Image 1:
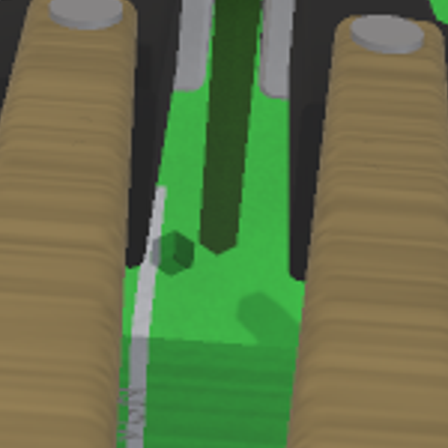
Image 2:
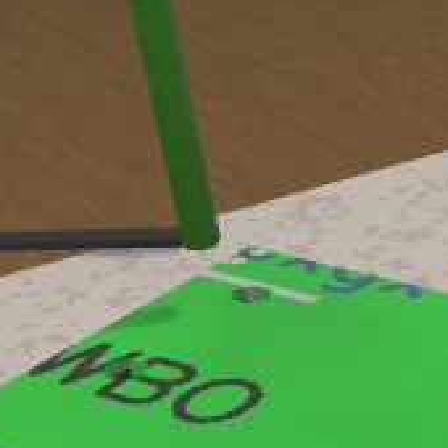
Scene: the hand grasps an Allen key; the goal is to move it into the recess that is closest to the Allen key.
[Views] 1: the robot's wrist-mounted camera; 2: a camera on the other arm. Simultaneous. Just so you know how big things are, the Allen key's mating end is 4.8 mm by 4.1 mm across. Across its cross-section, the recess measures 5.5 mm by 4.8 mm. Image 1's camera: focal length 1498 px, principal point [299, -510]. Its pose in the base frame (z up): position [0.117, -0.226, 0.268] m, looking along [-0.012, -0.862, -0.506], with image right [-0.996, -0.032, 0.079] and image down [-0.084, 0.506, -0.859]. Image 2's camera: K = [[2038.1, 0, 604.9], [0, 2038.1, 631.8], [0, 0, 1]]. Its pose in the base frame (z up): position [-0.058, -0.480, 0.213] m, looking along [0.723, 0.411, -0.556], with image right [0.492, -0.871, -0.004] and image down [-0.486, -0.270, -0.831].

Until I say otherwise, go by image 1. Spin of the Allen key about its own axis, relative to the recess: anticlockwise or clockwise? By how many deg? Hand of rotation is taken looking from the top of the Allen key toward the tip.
0°
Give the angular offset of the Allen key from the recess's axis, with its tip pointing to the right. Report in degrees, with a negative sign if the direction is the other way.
0
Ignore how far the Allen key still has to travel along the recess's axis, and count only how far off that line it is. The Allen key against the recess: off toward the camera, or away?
toward the camera
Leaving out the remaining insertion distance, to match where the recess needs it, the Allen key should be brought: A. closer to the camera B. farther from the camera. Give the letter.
B
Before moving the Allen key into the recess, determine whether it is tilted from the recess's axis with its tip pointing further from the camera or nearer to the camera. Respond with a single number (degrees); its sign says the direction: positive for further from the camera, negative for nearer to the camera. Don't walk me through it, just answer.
7
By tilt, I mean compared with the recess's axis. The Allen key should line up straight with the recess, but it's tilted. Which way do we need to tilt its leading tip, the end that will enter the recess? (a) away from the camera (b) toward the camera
b
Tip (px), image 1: [218, 234]
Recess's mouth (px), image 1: [172, 253]
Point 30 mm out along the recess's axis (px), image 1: [183, 76]
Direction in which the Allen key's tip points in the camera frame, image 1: [-0.07, 0.79, 0.60]
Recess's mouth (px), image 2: [251, 294]
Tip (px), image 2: [202, 245]
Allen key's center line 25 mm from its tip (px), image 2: [157, 35]
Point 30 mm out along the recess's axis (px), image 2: [225, 53]
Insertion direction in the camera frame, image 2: [0.00, 0.83, 0.56]
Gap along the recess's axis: 7.8 mm
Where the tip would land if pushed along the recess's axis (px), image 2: [210, 305]
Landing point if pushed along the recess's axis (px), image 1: [214, 277]
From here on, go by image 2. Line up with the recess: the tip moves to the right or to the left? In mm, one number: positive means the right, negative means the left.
5.1
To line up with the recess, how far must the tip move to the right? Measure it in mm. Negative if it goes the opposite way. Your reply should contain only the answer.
5.1
